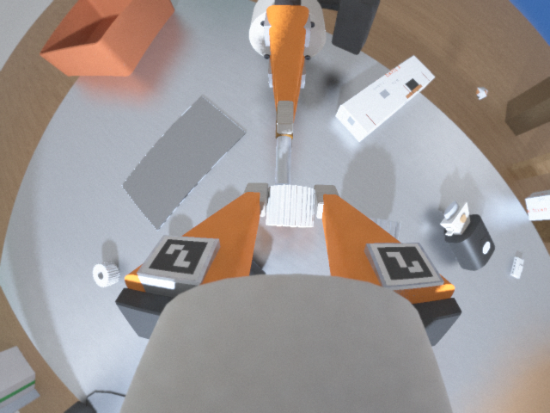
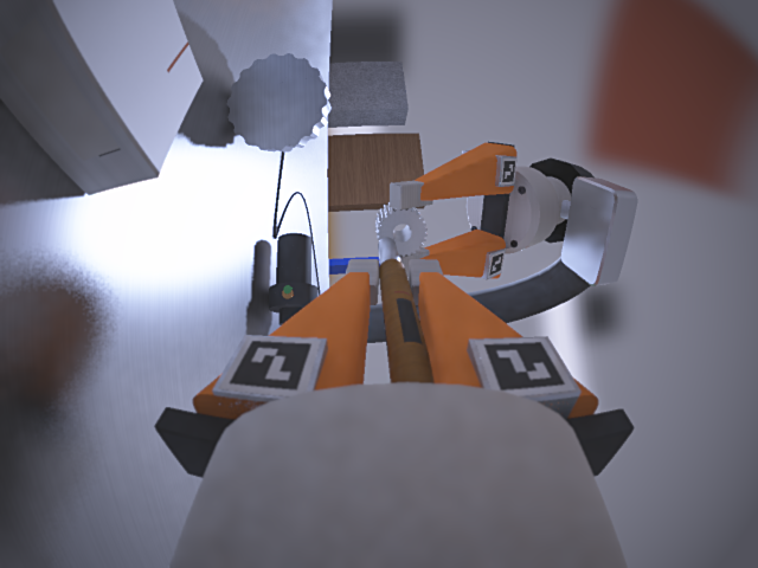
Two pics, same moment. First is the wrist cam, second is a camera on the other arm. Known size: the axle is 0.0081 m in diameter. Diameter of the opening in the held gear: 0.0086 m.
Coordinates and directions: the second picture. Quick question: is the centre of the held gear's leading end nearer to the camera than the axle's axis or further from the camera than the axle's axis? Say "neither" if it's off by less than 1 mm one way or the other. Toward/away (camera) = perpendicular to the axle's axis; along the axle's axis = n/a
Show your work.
The second picture: leading end at (402, 233), axle at (386, 245)
The first picture: leading end at (291, 189), axle at (282, 184)
Let g be the gap along the axis, d the offset away from the second picture's camera, and s the offset to the right in the second picture
s ≈ 8.3 mm
In the second picture it looks 4.3 mm out along the axis: 0.35 g - 0.93 d + 0.08 s = 4.3
In the first picture it looks 2.1 mm out along the axis: 0.98 g - 0.05 d - 0.19 s = 2.1
Solving: g = 3.6 mm, d = -2.5 mm
Answer: nearer
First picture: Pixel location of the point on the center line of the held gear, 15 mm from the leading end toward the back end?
(290, 219)
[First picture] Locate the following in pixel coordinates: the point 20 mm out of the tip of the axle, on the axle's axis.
(281, 222)
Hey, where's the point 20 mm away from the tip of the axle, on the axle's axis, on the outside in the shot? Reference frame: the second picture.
(384, 232)
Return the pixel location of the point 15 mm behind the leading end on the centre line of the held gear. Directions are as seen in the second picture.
(399, 224)
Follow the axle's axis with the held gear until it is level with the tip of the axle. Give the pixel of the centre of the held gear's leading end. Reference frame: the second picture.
(403, 235)
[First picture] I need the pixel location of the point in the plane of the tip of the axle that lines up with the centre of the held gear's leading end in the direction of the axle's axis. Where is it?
(291, 182)
